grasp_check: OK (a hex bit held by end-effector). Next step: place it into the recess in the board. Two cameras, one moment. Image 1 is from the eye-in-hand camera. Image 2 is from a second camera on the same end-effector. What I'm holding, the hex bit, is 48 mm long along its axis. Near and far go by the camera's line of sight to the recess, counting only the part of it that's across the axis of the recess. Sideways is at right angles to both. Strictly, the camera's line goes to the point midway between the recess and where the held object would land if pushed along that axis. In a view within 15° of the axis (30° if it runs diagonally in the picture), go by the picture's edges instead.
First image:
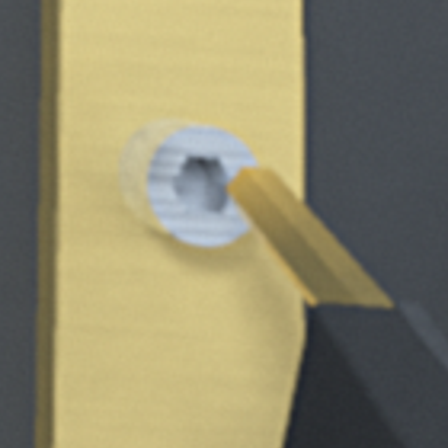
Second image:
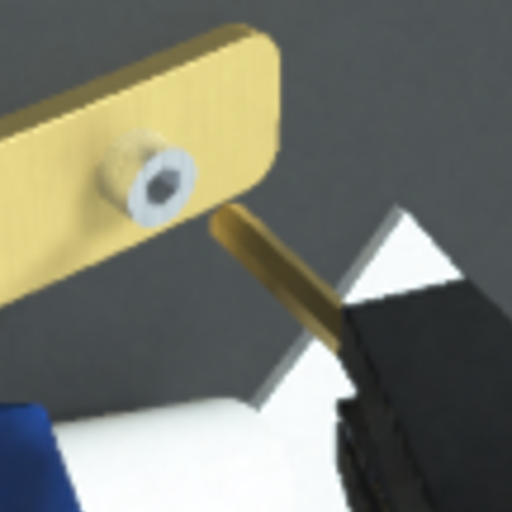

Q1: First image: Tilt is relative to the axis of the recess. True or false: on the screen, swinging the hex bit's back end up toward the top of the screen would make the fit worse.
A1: False
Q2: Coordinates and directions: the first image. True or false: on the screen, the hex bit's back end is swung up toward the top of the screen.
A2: False
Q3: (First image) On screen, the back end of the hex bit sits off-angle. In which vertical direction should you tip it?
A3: Up
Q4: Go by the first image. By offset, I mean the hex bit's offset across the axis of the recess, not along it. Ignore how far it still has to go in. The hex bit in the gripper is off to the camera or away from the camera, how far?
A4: To the camera, 0.9 mm.
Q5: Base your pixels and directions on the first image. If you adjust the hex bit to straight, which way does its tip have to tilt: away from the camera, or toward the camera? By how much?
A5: Toward the camera, 3 degrees
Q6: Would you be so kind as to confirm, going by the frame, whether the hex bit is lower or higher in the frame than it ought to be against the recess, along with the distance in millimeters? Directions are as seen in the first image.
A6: Higher, 1.0 mm
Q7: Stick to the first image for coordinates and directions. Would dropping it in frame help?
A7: Yes
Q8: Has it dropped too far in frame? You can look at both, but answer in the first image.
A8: No
